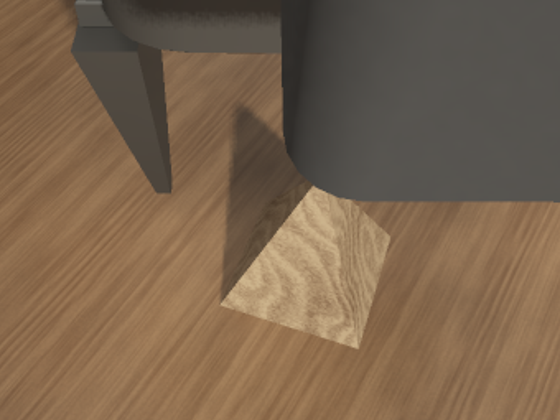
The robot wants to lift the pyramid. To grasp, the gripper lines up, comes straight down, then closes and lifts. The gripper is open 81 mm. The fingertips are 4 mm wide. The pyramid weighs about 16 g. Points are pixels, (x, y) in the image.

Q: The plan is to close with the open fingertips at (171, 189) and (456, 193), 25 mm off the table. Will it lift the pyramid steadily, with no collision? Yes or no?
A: No
